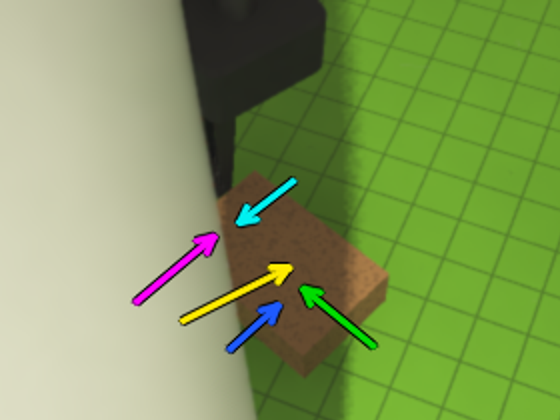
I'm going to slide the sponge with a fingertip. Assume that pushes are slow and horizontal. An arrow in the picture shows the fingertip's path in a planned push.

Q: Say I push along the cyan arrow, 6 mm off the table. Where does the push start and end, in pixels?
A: From (293, 181) to (239, 222)

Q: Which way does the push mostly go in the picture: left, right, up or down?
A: left

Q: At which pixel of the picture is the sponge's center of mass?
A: (278, 271)

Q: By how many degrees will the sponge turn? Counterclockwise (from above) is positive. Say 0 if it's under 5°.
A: 24
